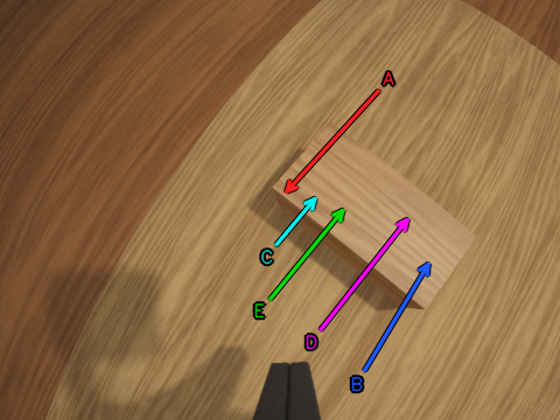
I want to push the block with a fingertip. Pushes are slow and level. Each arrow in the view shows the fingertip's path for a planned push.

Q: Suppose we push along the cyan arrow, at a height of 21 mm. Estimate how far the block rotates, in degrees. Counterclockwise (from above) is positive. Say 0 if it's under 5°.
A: -17
